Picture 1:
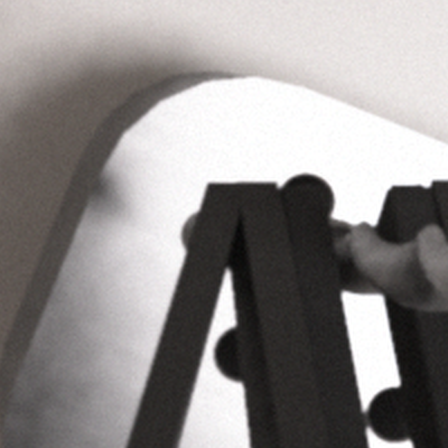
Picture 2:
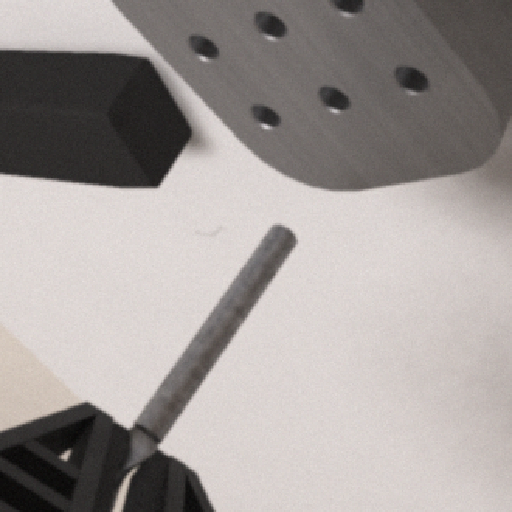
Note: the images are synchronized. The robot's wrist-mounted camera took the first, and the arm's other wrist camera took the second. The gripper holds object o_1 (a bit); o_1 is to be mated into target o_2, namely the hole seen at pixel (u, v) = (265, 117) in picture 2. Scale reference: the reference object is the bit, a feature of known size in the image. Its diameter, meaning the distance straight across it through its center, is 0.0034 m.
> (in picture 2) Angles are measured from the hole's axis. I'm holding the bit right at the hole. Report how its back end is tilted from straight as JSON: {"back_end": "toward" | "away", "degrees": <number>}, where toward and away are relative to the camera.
{"back_end": "away", "degrees": 5}
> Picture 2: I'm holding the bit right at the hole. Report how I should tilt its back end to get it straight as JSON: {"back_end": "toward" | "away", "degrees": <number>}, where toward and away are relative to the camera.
{"back_end": "toward", "degrees": 5}
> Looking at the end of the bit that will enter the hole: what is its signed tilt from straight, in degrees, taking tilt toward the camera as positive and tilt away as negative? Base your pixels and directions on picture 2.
5°
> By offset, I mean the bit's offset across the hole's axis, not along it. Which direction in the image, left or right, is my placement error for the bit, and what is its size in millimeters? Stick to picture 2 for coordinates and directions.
Right, 8.6 mm
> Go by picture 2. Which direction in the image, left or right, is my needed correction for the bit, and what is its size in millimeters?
Left, 8.6 mm
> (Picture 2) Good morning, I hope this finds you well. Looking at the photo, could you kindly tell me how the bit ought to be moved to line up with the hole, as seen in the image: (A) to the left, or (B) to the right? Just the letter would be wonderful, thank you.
A
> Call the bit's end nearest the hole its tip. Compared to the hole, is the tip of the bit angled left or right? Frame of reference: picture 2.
Right.
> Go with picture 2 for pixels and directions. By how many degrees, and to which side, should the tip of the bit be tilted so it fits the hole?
5° to the left
